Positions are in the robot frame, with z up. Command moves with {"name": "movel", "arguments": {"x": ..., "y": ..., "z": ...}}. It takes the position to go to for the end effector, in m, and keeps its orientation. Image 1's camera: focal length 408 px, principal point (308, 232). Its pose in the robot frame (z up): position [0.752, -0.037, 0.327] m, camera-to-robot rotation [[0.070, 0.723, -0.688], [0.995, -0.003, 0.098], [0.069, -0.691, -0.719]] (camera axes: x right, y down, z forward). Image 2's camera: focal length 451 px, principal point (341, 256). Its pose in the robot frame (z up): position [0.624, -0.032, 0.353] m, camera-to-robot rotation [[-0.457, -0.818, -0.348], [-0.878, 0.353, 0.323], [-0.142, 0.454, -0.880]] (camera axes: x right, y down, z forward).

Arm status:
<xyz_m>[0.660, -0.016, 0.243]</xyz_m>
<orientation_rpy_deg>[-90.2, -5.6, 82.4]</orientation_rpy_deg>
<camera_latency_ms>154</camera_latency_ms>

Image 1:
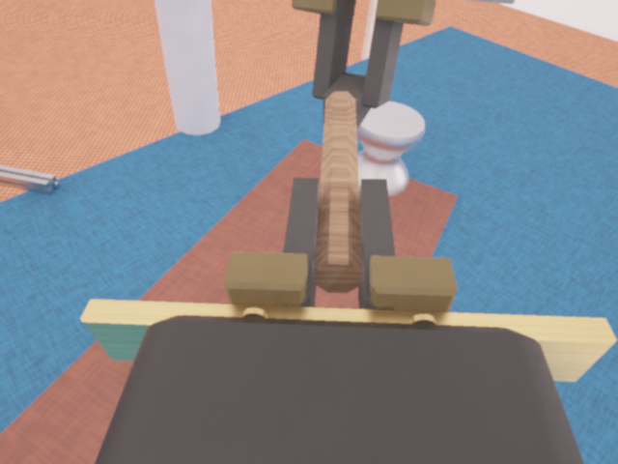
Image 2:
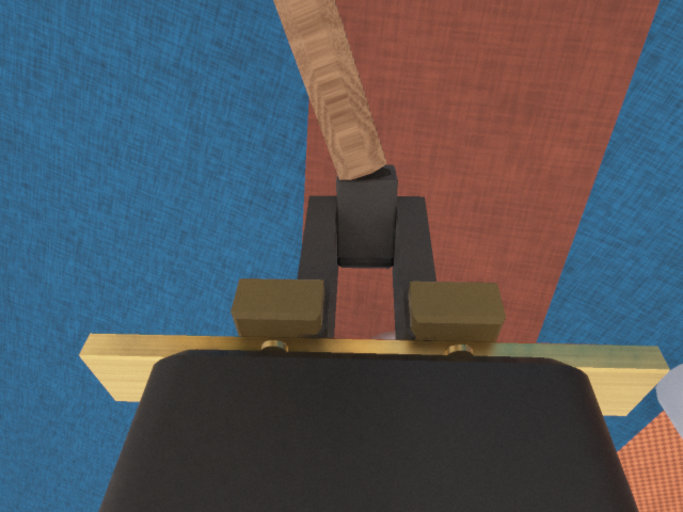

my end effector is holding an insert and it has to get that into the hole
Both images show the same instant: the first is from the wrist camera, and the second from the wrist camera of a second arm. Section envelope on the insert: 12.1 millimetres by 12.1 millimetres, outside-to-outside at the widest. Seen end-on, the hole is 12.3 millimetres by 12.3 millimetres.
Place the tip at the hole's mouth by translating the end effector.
{"name": "movel", "arguments": {"x": 0.658, "y": -0.015, "z": 0.237}}
